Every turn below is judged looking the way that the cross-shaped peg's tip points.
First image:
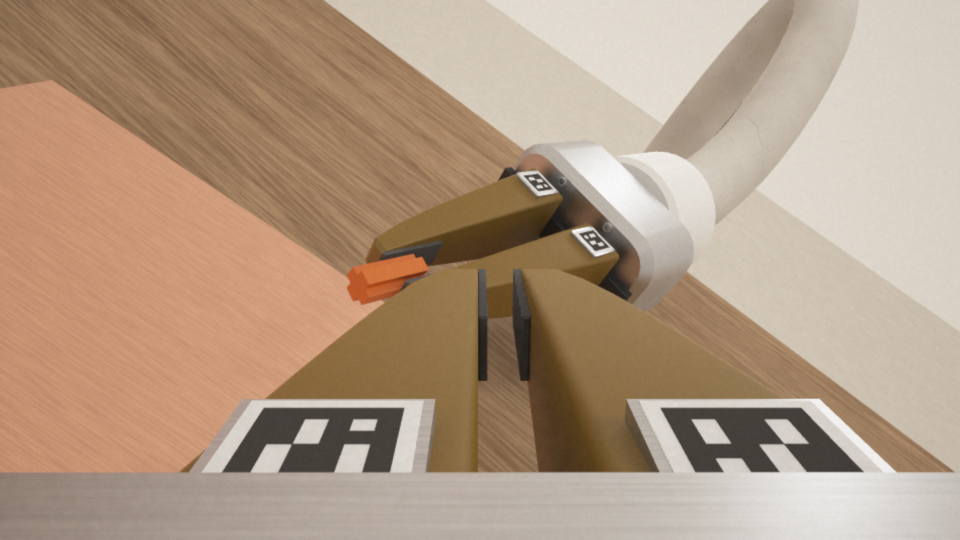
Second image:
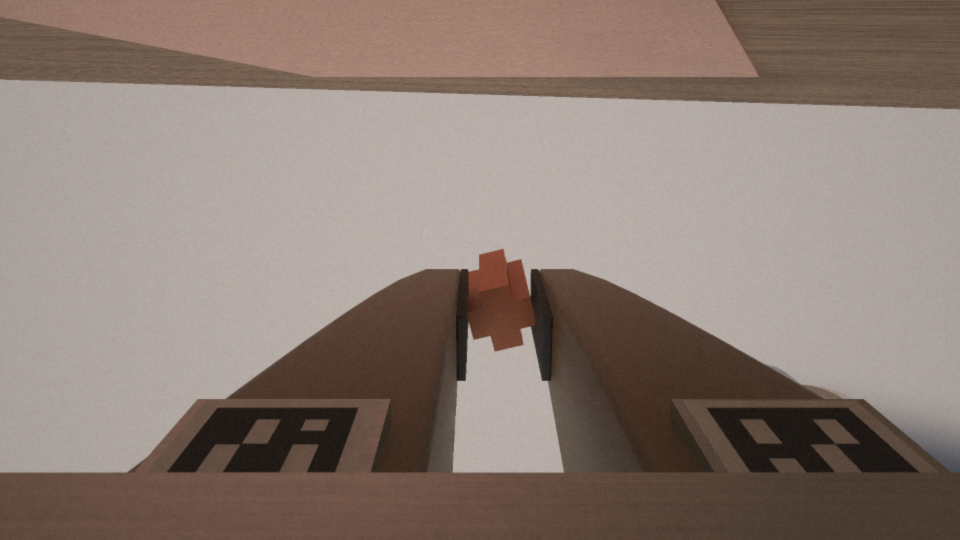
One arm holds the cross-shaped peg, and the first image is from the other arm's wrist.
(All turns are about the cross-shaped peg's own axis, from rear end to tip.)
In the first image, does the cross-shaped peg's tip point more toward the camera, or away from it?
Toward
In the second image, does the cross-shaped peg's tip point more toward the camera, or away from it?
Away
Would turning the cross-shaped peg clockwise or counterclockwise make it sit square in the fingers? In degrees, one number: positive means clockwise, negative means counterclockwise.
14
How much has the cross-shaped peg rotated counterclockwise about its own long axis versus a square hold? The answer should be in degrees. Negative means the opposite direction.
14
